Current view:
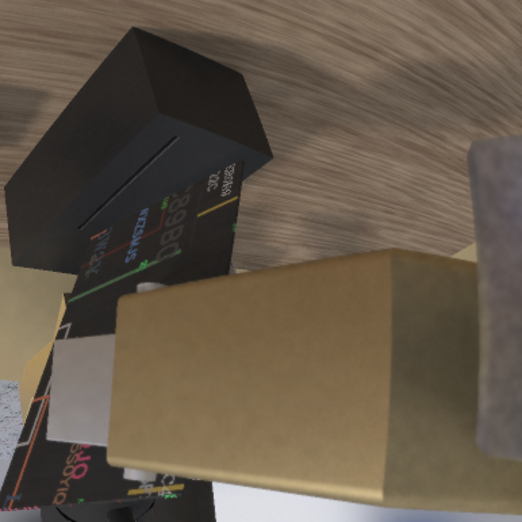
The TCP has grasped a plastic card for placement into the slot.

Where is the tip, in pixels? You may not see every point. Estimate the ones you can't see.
(161, 201)
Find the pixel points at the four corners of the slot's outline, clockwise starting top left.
(78, 227), (172, 138), (176, 139), (82, 228)
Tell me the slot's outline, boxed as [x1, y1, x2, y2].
[78, 138, 176, 228]
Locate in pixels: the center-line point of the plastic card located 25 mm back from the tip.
(142, 269)
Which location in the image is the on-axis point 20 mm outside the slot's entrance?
(134, 242)
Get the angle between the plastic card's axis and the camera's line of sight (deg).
43
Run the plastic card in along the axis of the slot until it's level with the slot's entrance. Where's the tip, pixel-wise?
(147, 144)
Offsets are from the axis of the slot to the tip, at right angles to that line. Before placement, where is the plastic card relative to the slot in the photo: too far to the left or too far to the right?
It's too far to the right.
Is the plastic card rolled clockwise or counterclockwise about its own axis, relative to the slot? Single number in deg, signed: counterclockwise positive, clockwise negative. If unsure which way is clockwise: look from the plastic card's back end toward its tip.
-12
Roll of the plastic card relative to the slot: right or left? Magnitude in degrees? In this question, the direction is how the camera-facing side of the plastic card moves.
12° right
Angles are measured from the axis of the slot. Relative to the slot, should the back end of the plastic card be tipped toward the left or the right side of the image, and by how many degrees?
Toward the right side, 19 degrees
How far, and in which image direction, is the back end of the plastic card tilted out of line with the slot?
19° to the left
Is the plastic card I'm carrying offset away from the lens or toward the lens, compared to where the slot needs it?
It's offset toward the lens.
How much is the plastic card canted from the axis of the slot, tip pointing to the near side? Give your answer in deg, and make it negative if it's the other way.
-19
